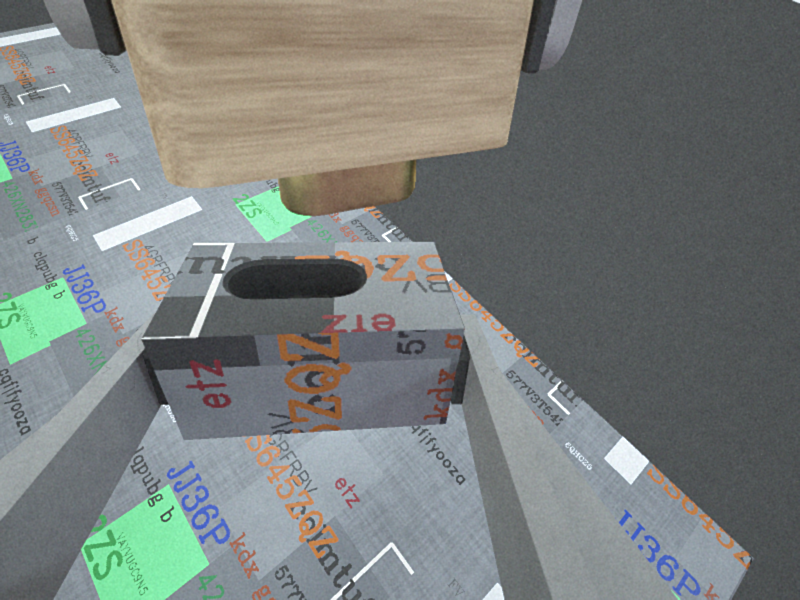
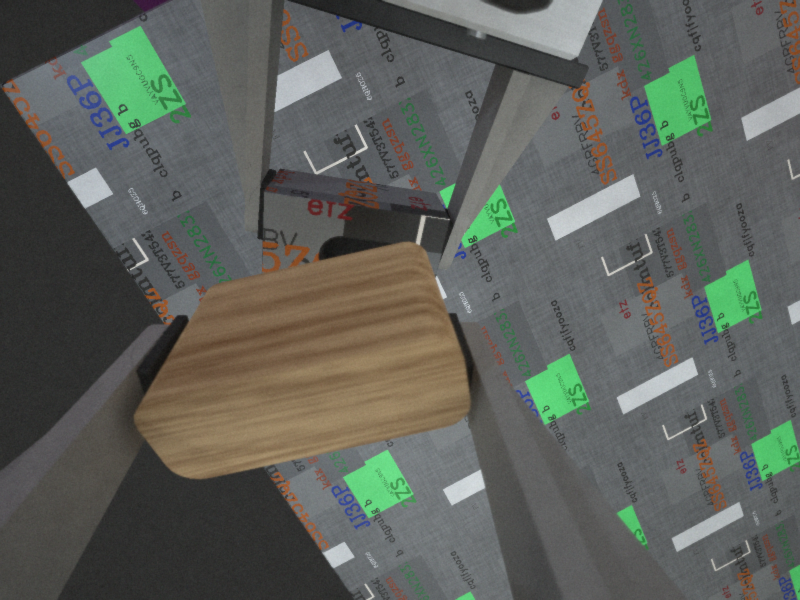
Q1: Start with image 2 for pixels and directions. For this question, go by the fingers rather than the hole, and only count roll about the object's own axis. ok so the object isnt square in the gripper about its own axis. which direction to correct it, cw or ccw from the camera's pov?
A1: cw
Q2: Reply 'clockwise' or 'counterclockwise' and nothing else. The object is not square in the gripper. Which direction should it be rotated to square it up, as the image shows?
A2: clockwise
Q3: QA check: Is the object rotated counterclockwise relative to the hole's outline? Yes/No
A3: Yes
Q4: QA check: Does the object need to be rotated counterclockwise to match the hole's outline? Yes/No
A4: No
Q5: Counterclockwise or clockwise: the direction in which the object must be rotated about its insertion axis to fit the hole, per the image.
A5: clockwise
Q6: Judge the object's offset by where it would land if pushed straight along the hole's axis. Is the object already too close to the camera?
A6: Yes
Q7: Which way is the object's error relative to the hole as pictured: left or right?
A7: Left
